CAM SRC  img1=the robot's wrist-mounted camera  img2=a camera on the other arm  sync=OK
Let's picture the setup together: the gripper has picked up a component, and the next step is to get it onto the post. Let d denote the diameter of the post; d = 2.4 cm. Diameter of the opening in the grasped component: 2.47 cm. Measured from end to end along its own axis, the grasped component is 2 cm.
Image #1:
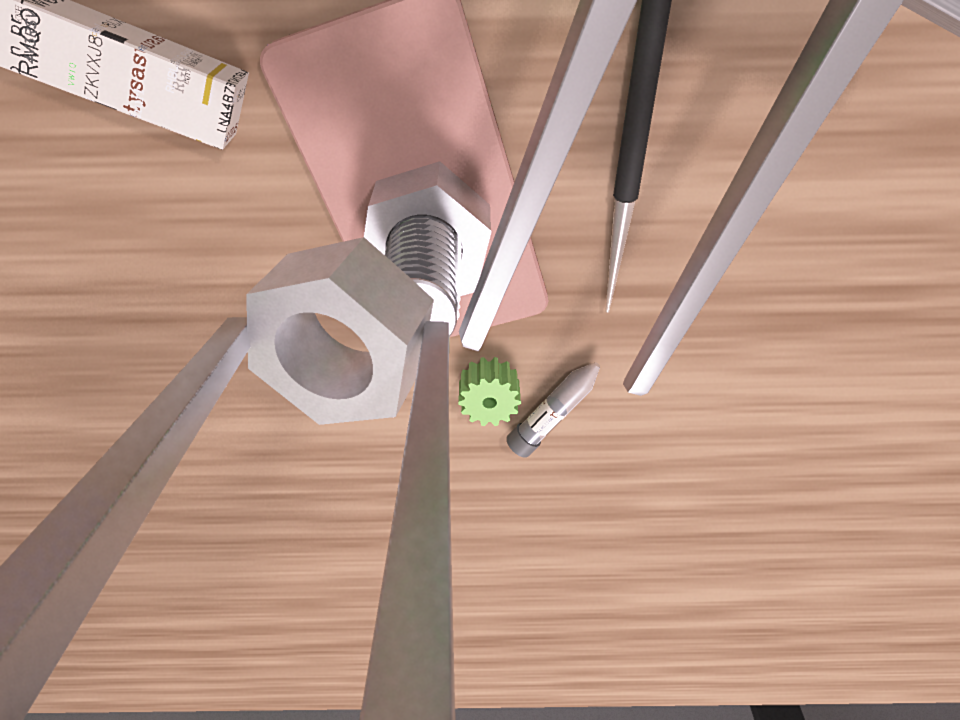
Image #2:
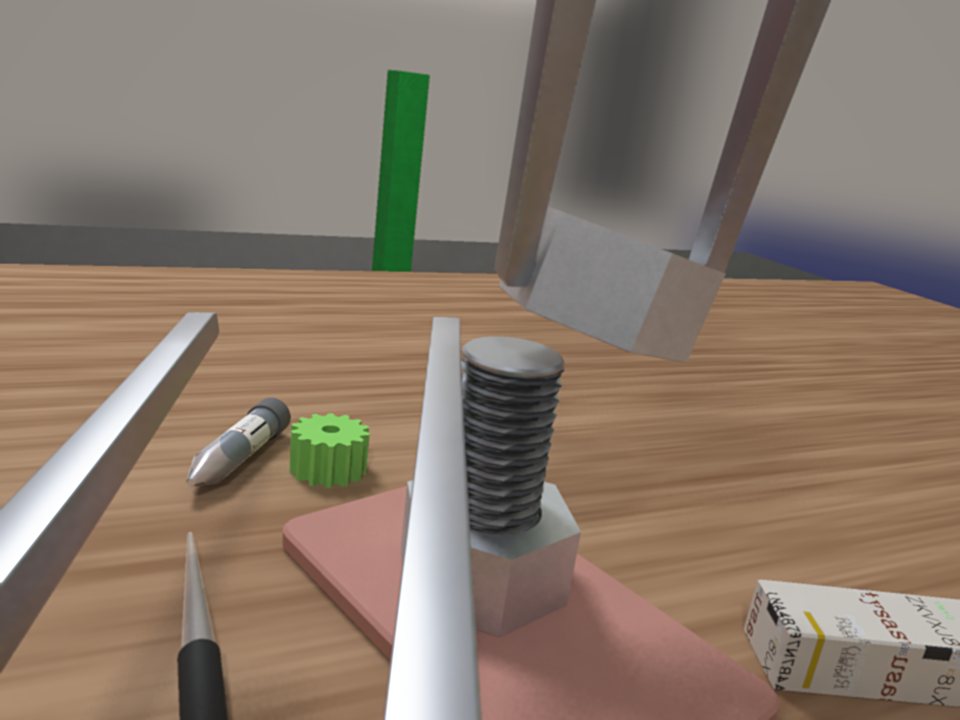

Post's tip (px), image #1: (415, 317)
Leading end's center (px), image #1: (357, 312)
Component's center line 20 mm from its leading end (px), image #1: (324, 356)
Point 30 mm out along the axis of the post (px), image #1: (405, 385)
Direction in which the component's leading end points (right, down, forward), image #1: [0.25, -0.57, 0.78]
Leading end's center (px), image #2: (589, 324)
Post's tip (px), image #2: (513, 352)
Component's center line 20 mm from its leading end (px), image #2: (624, 237)
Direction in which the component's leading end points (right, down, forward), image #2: [-0.35, 0.91, 0.21]
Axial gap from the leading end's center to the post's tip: 8.9 mm
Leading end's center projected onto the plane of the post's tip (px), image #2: (582, 362)
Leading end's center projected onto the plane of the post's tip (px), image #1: (362, 294)
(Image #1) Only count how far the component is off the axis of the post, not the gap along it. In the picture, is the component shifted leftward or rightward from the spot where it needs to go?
It's shifted leftward.
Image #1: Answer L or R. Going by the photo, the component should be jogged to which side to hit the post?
R
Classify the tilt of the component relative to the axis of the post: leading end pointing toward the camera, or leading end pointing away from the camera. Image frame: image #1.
Toward
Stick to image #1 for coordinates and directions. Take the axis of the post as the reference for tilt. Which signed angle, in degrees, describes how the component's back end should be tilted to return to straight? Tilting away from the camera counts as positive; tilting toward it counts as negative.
-4°
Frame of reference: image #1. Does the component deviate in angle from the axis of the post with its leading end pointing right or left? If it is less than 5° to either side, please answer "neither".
Right
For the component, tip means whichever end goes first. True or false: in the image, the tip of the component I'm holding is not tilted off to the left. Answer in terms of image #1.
True
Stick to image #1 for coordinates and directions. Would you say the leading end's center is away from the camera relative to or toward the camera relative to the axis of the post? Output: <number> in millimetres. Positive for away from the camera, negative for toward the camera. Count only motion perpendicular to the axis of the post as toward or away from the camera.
-3.9
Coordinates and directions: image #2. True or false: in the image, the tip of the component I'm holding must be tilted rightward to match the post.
True
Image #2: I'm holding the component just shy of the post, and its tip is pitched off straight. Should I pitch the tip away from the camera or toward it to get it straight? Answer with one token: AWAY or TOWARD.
AWAY
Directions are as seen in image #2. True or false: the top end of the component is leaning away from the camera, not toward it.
True
